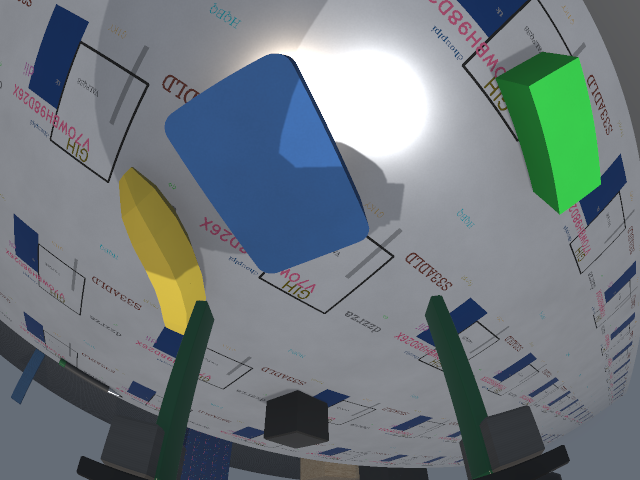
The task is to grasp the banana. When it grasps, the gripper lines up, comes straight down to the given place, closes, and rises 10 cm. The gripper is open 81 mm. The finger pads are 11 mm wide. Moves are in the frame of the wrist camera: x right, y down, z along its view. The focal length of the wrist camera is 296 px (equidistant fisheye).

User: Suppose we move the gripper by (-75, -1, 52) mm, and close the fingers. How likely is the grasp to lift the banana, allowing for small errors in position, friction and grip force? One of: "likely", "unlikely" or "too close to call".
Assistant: likely

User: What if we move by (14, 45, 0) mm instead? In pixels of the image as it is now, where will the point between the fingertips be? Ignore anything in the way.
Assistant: (354, 413)

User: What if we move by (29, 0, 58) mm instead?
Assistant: (371, 284)

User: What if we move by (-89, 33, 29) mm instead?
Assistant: (152, 347)

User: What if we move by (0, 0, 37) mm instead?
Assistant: (319, 291)

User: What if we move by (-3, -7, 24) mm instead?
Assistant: (311, 280)

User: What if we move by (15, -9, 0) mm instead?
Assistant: (361, 285)

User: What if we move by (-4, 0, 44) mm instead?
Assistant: (312, 289)
